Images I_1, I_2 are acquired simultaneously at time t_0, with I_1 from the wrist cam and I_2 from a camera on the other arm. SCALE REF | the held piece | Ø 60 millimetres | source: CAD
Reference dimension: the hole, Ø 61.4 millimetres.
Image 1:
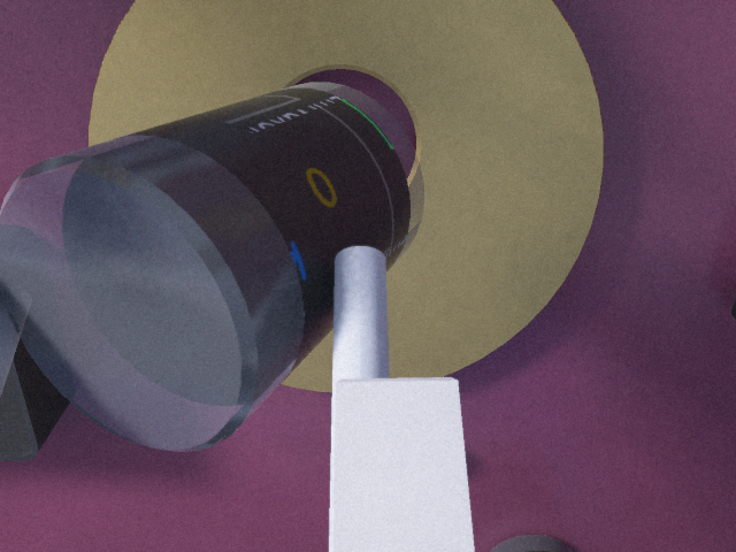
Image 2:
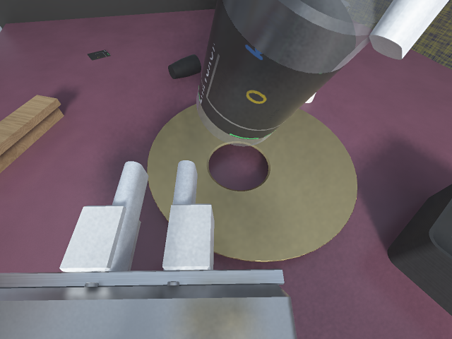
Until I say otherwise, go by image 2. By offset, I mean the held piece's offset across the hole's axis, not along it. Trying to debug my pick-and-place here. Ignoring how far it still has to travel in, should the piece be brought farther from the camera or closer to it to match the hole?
Farther
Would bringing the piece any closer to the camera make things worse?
Yes
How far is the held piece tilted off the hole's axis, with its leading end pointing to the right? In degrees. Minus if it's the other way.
-15
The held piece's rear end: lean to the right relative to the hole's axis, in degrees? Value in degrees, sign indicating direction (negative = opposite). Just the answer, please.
15
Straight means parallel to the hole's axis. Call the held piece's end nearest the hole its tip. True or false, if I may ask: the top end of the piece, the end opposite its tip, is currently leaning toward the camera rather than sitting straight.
True
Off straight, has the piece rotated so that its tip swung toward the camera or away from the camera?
Away from the camera
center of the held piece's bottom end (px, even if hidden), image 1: [331, 184]
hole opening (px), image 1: [341, 147]
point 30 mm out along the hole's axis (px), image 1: [338, 171]
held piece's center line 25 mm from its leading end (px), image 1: [289, 210]
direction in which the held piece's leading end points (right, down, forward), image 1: [0.40, -0.40, 0.82]
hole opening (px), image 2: [238, 163]
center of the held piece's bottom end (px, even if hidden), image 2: [237, 108]
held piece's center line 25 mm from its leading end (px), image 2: [250, 86]
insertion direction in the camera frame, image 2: [-0.04, 0.60, 0.80]
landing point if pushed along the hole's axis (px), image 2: [231, 168]
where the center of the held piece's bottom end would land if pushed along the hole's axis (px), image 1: [340, 122]
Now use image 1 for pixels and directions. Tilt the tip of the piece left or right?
Left
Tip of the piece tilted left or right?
Right
